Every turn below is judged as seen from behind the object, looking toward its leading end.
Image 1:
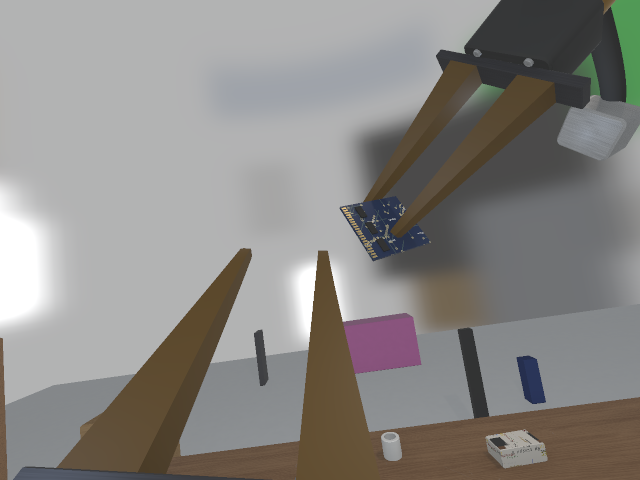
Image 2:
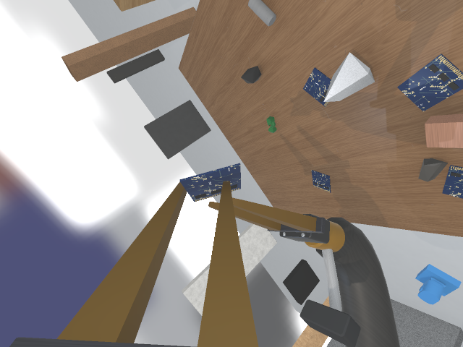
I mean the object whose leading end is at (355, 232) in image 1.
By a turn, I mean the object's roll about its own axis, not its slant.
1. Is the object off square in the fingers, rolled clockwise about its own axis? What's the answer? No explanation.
No
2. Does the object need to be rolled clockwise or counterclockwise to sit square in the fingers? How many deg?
Clockwise, 18°
